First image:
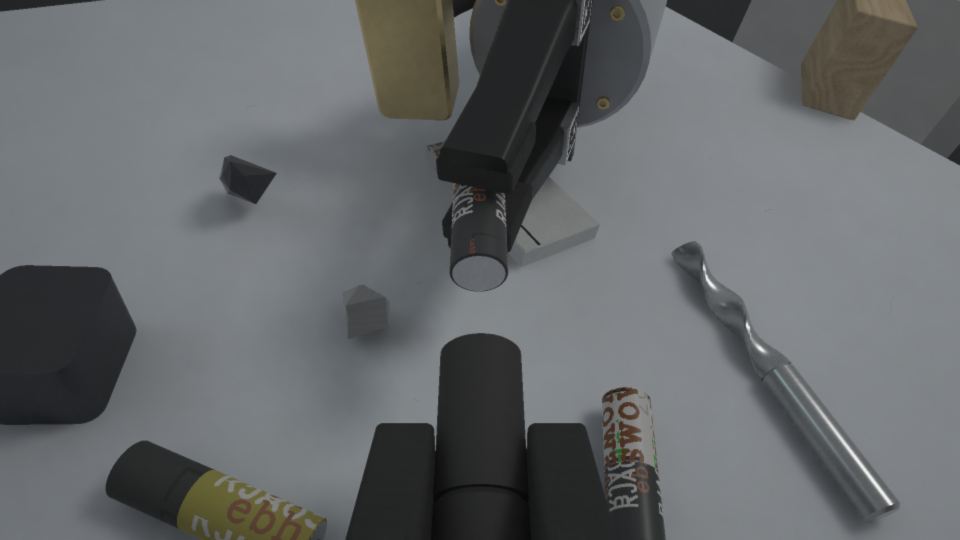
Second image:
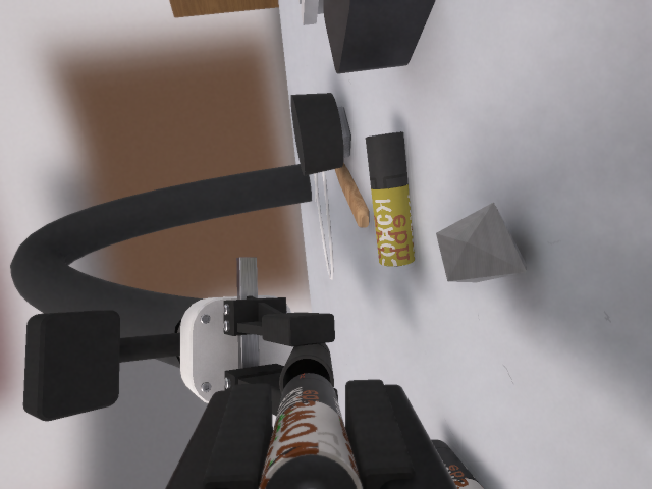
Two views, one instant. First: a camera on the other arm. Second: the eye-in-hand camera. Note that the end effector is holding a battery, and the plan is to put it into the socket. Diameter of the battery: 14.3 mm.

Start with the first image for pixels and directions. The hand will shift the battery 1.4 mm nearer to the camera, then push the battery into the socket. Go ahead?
No. Swing the battery's rear end 2 deg nearer to the camera, pivoting on its tip. Then make that move, and slide it straight in.
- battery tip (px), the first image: (478, 274)
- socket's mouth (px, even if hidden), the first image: (480, 354)
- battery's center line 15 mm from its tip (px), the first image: (478, 230)
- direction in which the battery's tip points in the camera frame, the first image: [0.00, 0.75, -0.66]
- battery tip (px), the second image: (308, 401)
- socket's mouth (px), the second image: (306, 382)
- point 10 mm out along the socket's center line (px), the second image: (305, 390)
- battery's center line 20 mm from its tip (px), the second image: (309, 428)
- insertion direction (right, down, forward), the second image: [-0.01, 0.12, 0.99]
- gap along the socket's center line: 23.3 mm
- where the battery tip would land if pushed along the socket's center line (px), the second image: (311, 381)
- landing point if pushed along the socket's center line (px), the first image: (478, 357)
